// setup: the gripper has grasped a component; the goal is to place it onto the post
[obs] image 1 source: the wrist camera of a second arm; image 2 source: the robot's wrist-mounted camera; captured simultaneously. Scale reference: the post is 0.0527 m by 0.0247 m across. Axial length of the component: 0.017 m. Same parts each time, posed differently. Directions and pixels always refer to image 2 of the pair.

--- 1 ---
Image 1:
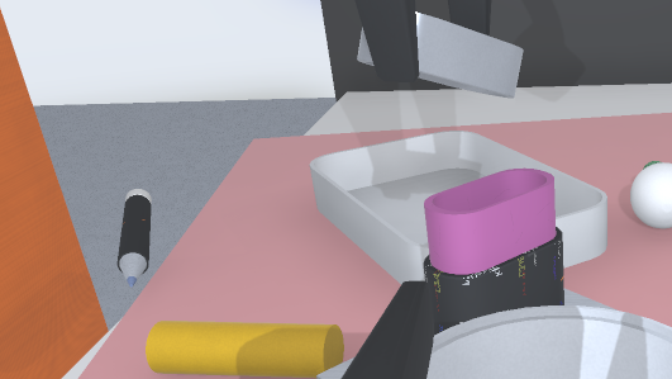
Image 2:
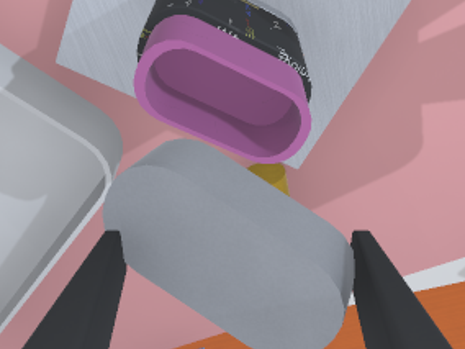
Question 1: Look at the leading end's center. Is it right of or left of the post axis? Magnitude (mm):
right, 5.2 mm
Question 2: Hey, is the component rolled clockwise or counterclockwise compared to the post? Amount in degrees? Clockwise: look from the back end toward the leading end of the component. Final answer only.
counterclockwise, 1 degree
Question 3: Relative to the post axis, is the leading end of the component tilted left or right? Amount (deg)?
right, 20 degrees
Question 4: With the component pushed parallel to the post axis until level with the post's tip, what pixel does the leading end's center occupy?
[242, 148]
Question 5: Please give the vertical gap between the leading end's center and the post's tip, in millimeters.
39.1 mm

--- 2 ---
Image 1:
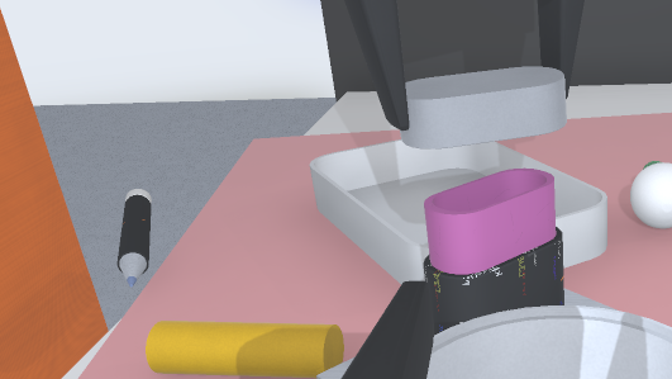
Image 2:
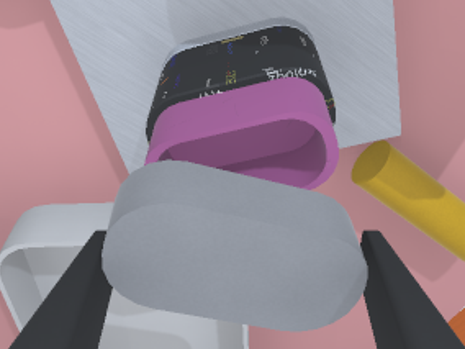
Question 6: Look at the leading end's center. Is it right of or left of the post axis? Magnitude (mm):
left, 1.2 mm
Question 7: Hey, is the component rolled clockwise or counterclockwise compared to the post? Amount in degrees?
clockwise, 31 degrees
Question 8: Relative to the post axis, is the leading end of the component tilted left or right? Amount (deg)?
left, 2 degrees
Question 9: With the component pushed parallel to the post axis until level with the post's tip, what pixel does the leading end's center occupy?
[235, 179]
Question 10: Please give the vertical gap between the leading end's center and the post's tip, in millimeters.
20.8 mm

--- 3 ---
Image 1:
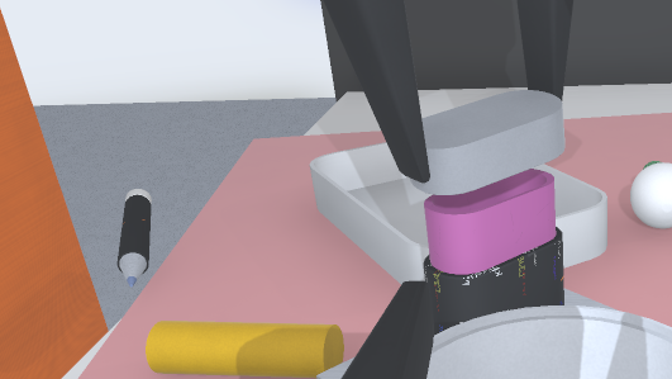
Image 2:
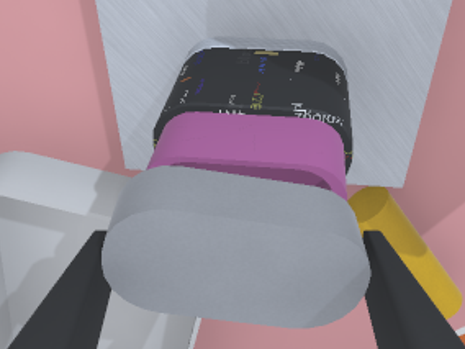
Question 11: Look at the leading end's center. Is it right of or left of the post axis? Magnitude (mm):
0.0 mm
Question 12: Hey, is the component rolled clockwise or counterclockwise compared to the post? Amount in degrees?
clockwise, 10 degrees
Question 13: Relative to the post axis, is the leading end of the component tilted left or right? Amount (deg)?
left, 6 degrees
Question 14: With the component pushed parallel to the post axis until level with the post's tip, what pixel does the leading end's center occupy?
[242, 200]
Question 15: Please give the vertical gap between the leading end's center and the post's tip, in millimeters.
10.3 mm

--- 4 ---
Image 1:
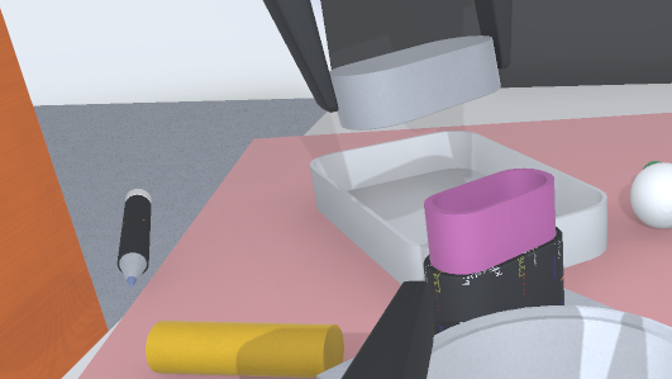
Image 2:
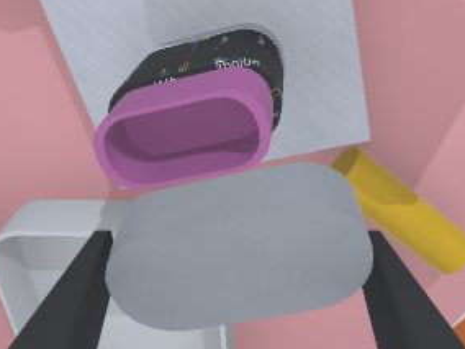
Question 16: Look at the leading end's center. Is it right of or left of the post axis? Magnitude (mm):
right, 20.6 mm
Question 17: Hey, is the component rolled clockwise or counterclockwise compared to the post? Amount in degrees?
clockwise, 1 degree
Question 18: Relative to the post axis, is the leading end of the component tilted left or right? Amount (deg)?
left, 6 degrees
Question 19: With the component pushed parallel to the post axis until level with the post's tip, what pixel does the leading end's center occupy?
[247, 166]
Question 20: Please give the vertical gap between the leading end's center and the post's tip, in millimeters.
32.0 mm
